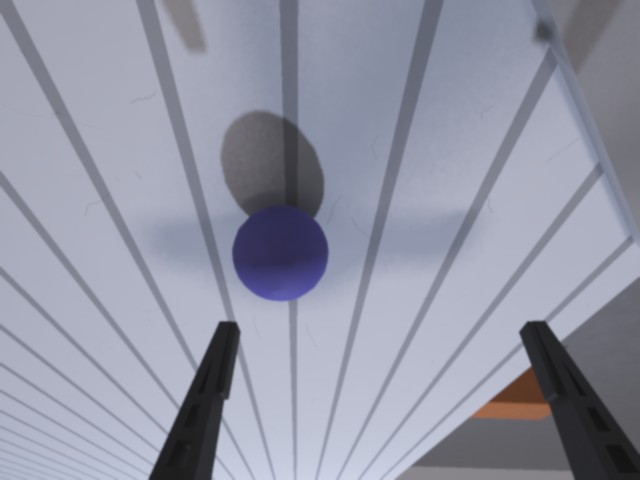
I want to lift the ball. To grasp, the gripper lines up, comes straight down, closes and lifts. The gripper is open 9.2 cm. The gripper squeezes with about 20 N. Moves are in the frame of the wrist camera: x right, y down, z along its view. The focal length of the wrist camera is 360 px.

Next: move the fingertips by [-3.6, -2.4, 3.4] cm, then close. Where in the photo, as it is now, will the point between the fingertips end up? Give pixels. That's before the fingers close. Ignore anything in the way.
[279, 250]

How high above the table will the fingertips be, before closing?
1.9 cm

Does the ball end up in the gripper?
Yes.
